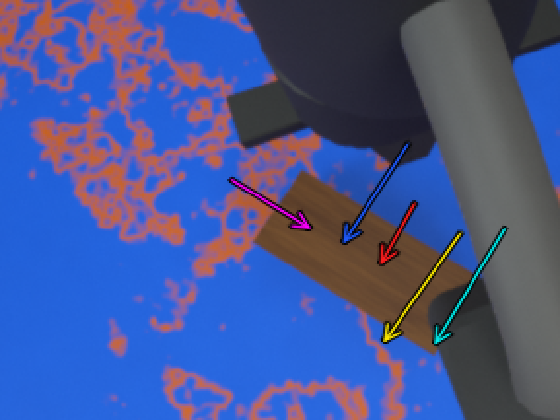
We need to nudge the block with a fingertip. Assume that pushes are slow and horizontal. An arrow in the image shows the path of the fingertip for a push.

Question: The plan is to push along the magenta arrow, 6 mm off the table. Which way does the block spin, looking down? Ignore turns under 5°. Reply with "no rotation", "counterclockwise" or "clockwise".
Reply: no rotation
